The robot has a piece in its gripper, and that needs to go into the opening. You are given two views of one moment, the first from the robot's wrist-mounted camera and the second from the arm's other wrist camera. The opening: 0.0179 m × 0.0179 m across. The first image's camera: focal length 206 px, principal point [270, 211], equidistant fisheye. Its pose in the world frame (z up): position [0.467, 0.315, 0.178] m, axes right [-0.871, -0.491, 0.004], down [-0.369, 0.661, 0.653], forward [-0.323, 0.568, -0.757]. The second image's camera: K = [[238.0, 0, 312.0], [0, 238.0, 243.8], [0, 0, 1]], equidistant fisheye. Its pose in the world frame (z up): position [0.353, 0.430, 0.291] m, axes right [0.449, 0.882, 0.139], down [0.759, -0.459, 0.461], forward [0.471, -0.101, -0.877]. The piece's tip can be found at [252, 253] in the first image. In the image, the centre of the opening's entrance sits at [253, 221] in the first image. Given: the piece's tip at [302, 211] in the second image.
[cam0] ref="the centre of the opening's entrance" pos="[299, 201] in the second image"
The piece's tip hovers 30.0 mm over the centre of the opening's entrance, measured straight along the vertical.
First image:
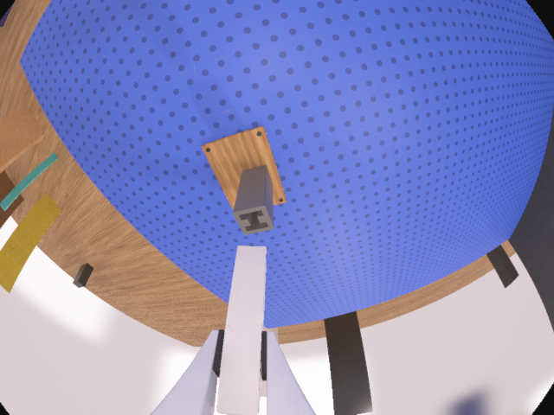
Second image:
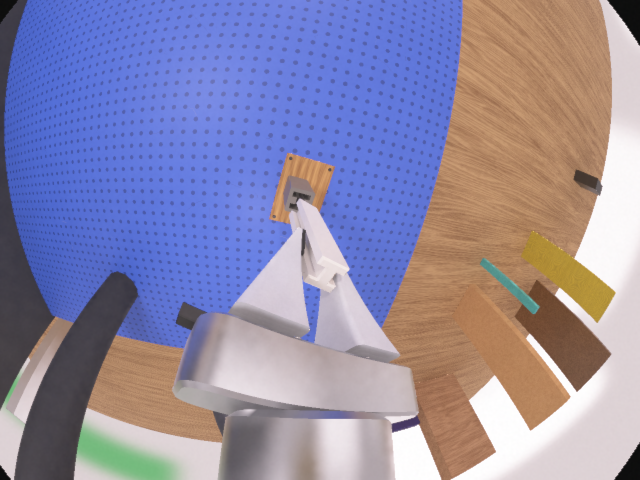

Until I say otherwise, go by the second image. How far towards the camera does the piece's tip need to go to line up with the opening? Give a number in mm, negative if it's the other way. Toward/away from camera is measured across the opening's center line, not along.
-1
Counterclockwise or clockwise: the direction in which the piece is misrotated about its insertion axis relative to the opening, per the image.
clockwise
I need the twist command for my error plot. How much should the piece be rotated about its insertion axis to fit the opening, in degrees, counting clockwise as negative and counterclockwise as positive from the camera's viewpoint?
16°
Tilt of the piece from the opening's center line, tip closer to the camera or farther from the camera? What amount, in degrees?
Closer, 1 deg
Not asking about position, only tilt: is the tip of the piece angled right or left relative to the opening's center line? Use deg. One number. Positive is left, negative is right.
1
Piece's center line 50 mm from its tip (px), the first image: [245, 327]
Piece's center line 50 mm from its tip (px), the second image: [312, 236]
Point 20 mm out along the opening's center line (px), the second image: [301, 208]
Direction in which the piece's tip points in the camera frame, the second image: [-0.17, -0.47, 0.87]
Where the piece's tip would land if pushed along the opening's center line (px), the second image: [299, 200]
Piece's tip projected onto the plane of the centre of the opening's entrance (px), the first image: [255, 221]
